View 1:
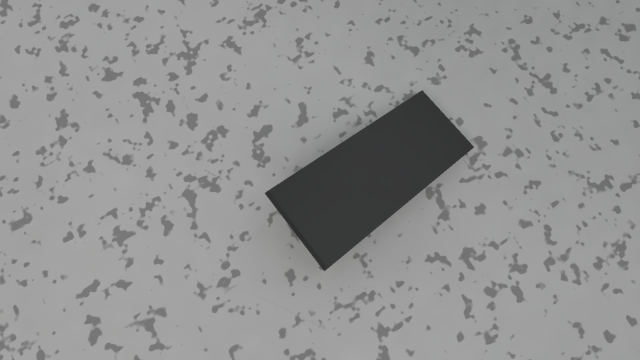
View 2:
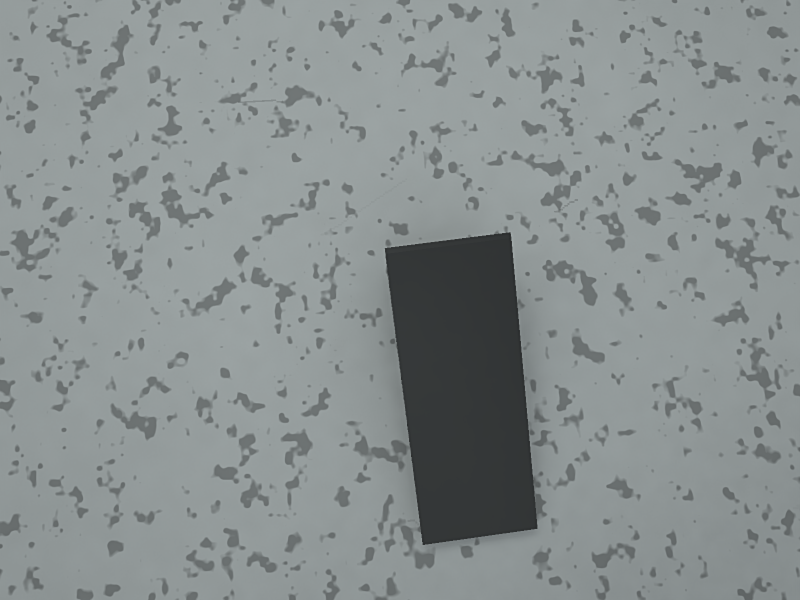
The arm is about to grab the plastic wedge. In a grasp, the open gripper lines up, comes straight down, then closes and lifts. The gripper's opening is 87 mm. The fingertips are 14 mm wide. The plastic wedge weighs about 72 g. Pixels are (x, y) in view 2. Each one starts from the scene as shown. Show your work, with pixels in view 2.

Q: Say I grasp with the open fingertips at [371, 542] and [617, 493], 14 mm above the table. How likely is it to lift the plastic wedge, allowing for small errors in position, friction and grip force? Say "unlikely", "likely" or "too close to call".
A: Way in: clear.
Between the pads: nothing. They close 6 mm short of it.
Answer: unlikely

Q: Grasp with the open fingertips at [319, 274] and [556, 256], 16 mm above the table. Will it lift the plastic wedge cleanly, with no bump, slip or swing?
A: Way in: clear.
The fingers overlap it by 17 mm from their tips.
Width at the pads: 43 mm
Once gripped, the pads press on it head-on.
Weight: about 72 g
Center of mass: [456, 354], 34 mm horizontally from the middle of where it's gripped
The pads can hold that.
Answer: Yes.

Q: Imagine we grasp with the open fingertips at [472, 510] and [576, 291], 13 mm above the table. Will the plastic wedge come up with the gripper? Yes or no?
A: Way in: clear.
The fingers overlap it by 7 mm from their tips.
They meet a corner or a slope.
That's too steep for friction to hold.
Answer: No

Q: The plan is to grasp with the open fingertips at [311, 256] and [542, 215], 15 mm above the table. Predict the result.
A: Way in: clear.
The fingers overlap it by 17 mm from their tips.
They only catch its edge, so the first finger pushes it aside.
Answer: A finger catches its edge, and pushes it aside.

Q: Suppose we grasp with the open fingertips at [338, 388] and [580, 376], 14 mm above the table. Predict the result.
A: Way in: clear.
The fingers overlap it by 8 mm from their tips.
Width at the pads: 43 mm
Once gripped, the pads press on it about 5° from head-on.
Weight: about 72 g
Center of mass: [456, 354], 10 mm horizontally from the middle of where it's gripped
The pads can hold that.
Answer: It's held firmly, and lifts cleanly.

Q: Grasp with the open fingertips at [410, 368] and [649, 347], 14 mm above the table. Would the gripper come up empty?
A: Way in: a finger hits the plastic wedge at [405, 350].
Answer: Yes.

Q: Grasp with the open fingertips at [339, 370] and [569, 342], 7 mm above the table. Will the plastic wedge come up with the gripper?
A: Way in: clear.
The fingers overlap it by 17 mm from their tips.
Width at the pads: 42 mm
Once gripped, the pads press on it head-on.
Weight: about 72 g
Center of mass: [456, 354], 1 mm horizontally from the middle of where it's gripped
The pads can hold that.
Answer: Yes

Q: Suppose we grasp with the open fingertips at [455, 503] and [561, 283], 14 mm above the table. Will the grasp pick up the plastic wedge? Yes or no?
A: Way in: clear.
The fingers overlap it by 8 mm from their tips.
They meet a corner or a slope.
That's too steep for friction to hold.
Answer: No
